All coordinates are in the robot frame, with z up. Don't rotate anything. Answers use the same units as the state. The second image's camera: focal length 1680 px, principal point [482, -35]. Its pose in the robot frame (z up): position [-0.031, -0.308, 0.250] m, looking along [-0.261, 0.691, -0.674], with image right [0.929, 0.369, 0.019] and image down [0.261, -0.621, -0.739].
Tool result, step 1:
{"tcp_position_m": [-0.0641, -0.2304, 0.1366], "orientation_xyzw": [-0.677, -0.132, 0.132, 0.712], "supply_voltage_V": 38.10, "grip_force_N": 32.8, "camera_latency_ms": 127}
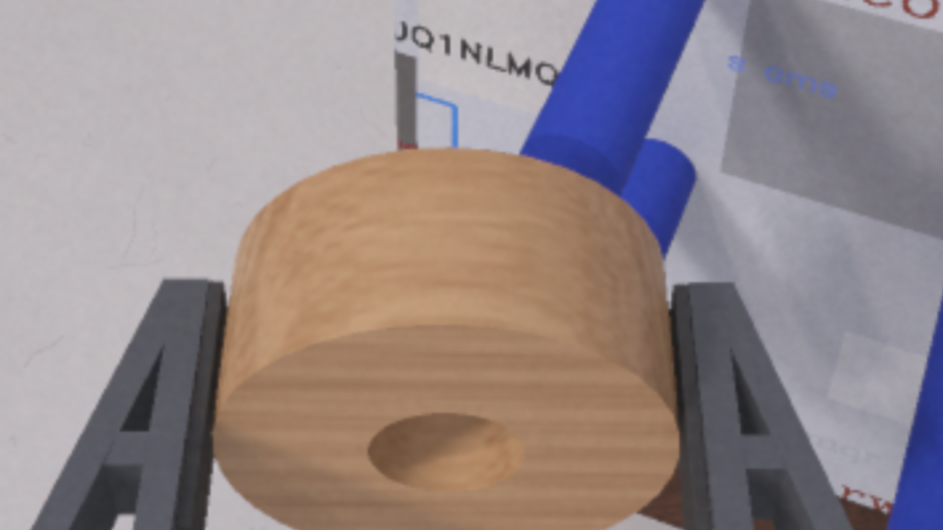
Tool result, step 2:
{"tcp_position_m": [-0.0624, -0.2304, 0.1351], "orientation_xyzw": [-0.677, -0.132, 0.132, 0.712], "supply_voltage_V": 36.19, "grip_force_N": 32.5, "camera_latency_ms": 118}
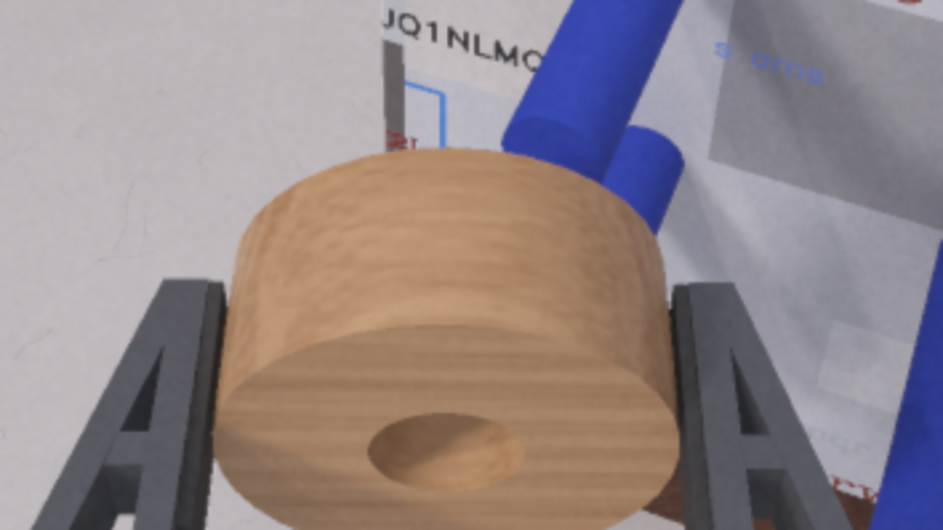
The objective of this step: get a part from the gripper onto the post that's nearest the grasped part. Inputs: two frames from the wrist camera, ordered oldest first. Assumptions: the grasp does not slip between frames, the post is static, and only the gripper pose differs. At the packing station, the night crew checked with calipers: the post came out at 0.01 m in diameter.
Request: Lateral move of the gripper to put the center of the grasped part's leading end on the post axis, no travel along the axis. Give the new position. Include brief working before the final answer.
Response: Now at [-0.0624, -0.2304, 0.1351]
Move by [0.0039, 0.0000, 0.0016]
x: -0.0624 + 0.0039 = -0.0585
y: -0.2304 + 0.0000 = -0.2304
z: 0.1351 + 0.0016 = 0.1367
Answer: [-0.0585, -0.2304, 0.1367]
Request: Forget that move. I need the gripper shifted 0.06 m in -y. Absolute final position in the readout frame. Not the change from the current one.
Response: [-0.0624, -0.2904, 0.1351]
